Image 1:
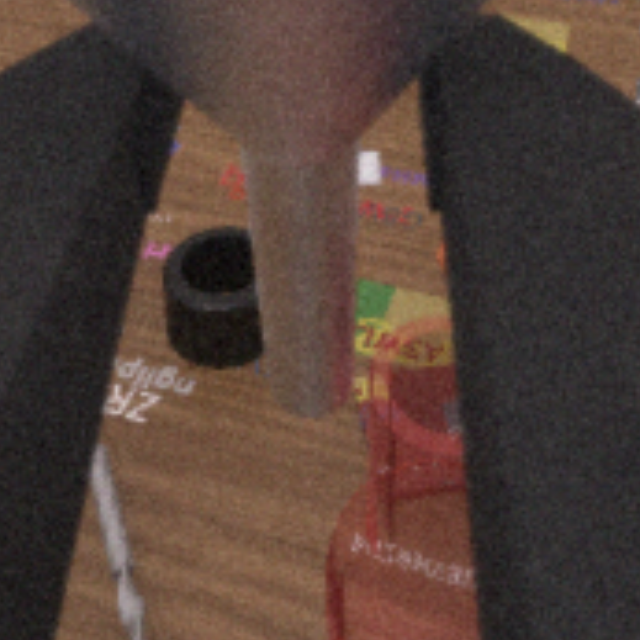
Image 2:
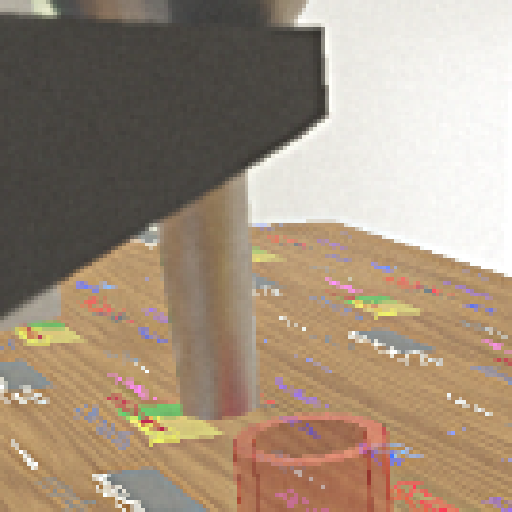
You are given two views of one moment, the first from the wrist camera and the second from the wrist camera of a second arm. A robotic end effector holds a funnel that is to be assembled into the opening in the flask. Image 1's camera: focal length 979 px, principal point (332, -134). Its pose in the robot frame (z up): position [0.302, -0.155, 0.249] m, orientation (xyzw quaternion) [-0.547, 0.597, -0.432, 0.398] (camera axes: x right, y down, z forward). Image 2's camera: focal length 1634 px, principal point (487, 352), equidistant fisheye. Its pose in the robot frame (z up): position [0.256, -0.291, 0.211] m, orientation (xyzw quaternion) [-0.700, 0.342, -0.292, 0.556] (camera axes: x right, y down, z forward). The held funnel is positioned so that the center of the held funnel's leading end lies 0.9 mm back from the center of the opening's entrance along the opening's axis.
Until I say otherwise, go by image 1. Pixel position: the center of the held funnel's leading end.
(311, 379)
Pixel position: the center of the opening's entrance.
(447, 380)
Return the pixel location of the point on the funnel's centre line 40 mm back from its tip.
(296, 66)
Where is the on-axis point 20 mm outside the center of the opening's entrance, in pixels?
(455, 237)
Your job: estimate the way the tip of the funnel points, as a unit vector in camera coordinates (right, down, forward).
[0.03, 0.92, 0.40]
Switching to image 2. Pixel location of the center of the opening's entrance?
(309, 437)
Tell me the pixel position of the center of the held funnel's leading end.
(220, 407)
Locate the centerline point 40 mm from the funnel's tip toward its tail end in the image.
(189, 56)
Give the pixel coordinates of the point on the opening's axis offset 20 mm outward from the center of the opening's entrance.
(296, 257)
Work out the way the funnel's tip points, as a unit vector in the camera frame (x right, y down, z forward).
[0.05, 0.96, 0.27]
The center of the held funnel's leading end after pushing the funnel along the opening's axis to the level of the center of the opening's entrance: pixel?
(221, 414)
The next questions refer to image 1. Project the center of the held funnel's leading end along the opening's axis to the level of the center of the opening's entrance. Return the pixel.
(311, 384)
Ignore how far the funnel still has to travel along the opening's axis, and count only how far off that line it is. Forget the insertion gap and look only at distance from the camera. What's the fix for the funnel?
Move it away from the camera.
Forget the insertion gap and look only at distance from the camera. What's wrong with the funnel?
Too close to the camera.
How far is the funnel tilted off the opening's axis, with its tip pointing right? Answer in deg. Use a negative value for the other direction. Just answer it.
1
